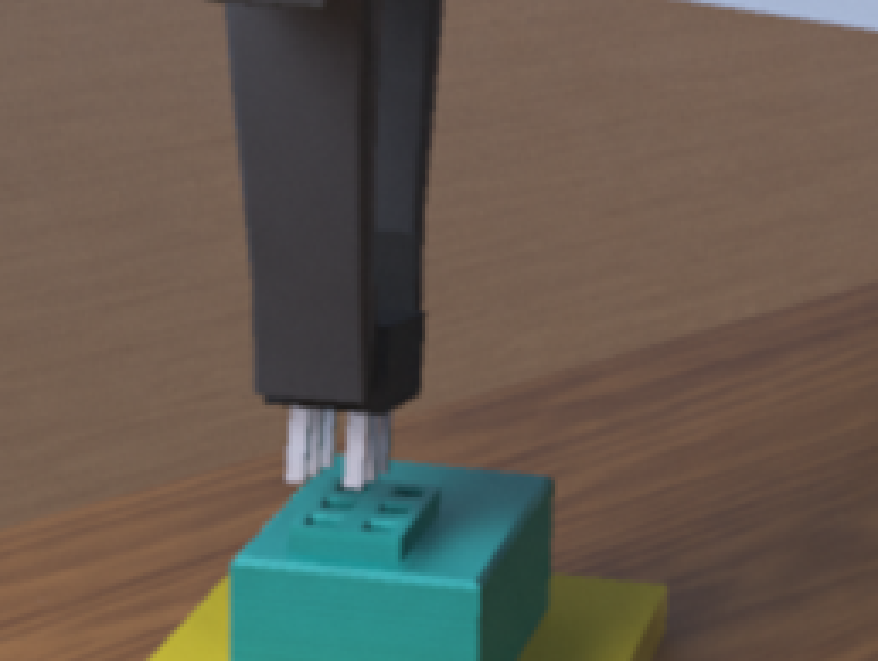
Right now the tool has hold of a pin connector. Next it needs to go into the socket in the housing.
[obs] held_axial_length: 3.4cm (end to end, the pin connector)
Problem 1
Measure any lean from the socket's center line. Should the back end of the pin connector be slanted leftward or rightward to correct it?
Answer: It should be slanted leftward.

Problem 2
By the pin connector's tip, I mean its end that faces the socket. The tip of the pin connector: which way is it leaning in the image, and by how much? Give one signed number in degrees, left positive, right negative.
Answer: 3°

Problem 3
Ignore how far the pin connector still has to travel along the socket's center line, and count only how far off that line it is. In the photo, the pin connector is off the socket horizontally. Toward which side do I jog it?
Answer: The right side

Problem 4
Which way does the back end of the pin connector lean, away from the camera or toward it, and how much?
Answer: Away from the camera, 9 degrees.
